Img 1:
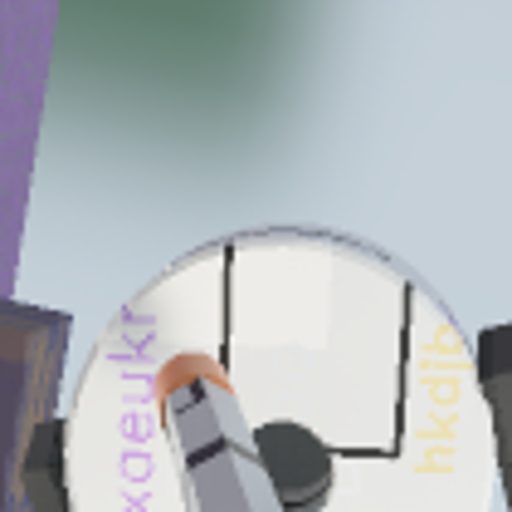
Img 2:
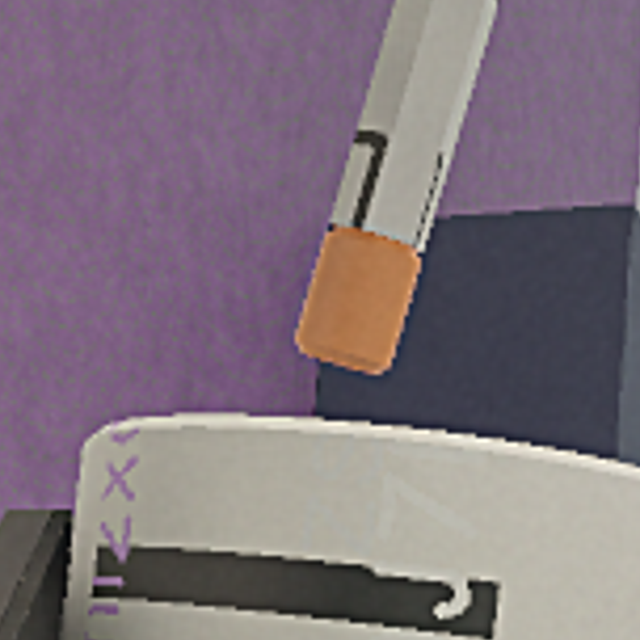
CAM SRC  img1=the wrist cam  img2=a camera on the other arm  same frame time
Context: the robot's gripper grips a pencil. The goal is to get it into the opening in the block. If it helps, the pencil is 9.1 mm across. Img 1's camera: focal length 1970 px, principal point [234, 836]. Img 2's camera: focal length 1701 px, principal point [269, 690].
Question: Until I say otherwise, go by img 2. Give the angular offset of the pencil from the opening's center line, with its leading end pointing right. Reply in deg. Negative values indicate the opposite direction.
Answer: -10
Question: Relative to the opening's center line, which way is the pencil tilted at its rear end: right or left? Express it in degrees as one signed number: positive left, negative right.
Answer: -10
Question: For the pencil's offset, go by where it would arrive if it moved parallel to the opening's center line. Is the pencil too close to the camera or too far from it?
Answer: Too far
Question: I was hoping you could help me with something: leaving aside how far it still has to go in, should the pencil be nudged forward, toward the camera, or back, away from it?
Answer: forward
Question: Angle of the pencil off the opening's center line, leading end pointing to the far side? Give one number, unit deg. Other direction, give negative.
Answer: 9
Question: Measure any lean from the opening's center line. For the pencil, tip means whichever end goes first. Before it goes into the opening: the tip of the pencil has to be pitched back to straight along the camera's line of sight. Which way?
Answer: Toward the lens
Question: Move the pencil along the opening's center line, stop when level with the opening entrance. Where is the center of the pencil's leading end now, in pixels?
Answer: [323, 486]
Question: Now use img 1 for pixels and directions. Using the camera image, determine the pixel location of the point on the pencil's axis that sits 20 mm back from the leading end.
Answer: [208, 438]
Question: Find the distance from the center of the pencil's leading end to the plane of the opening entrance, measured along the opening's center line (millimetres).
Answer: 11.3 mm
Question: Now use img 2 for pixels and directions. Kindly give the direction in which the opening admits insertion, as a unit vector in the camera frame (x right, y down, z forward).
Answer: [-0.13, 0.99, 0.00]
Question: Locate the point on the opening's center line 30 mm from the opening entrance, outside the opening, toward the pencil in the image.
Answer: [456, 118]
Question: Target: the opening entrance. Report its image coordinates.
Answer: [411, 477]
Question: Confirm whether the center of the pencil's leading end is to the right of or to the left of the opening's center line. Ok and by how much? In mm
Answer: Left, 7.5 mm
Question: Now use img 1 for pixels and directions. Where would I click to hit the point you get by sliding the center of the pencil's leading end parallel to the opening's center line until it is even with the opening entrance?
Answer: [200, 373]
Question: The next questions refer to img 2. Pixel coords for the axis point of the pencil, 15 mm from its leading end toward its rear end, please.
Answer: [387, 201]
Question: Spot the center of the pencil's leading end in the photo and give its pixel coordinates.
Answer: [339, 363]
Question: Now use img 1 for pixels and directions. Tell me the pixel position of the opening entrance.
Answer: [281, 474]
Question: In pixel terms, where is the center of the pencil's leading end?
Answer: [190, 387]
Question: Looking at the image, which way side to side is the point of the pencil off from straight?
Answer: Left
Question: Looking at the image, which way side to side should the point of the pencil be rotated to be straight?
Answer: Right
